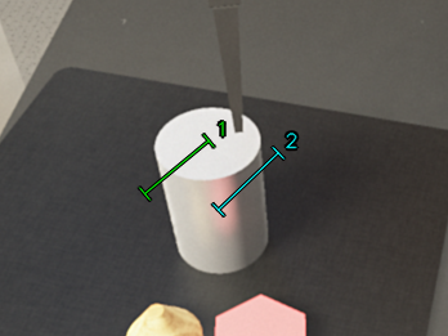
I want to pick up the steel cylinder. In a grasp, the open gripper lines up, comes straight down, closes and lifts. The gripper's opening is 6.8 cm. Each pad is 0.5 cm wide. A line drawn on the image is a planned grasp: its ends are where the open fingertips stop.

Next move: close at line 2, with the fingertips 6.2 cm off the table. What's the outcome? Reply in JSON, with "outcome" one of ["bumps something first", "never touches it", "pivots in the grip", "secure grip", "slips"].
{"outcome": "bumps something first"}
